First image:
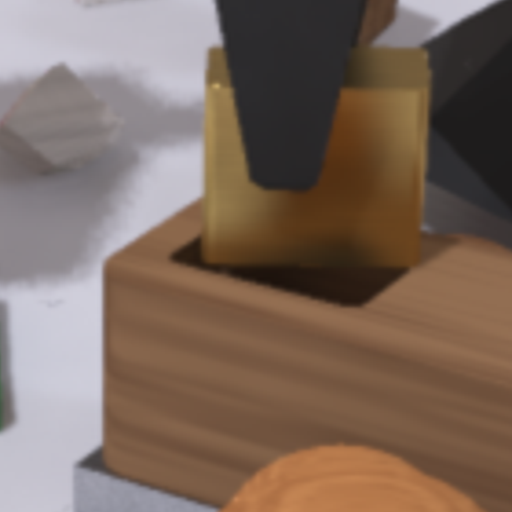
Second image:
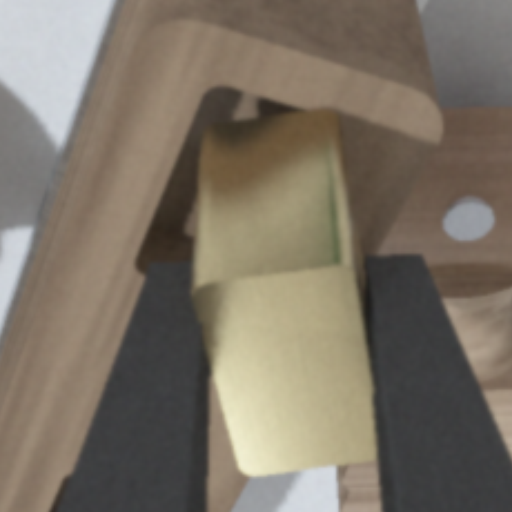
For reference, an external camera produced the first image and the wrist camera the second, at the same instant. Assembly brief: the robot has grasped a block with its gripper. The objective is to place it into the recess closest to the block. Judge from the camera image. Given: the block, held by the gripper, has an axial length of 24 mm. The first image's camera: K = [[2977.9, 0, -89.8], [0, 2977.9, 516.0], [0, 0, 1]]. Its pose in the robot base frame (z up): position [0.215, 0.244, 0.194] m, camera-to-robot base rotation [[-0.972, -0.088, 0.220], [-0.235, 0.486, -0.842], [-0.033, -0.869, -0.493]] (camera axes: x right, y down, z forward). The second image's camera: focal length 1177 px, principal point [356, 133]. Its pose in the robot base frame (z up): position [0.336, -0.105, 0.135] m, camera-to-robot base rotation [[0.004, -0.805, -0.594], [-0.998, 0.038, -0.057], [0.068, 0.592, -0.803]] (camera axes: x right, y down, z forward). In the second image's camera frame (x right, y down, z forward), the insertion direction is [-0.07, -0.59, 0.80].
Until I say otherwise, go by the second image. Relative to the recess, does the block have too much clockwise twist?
No.
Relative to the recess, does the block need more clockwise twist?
Yes.
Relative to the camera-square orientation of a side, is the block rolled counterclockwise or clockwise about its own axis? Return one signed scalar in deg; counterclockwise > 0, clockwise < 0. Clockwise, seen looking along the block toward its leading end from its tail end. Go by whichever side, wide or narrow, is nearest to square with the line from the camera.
7.1
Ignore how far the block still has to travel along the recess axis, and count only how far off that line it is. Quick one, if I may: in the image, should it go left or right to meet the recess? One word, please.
left
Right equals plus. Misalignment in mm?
6 mm
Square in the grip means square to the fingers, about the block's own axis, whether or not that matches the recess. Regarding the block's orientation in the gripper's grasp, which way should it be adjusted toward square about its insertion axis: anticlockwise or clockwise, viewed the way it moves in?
Clockwise
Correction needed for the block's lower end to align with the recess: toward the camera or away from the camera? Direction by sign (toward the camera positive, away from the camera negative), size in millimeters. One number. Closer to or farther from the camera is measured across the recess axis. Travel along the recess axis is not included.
2
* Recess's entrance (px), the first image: [288, 262]
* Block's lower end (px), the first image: [310, 242]
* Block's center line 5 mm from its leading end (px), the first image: [311, 206]
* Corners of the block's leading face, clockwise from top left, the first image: [204, 217], [417, 220], [420, 268], [201, 264]
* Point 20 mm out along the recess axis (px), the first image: [293, 114]
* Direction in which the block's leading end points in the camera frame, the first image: [0.03, 0.87, 0.49]
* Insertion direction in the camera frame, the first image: [0.03, 0.87, 0.49]
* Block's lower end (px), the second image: [287, 214]
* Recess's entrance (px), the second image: [234, 200]
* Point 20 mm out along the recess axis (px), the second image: [231, 334]
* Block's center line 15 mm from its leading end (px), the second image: [291, 312]
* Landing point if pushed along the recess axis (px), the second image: [287, 212]
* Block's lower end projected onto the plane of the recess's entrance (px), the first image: [310, 245]
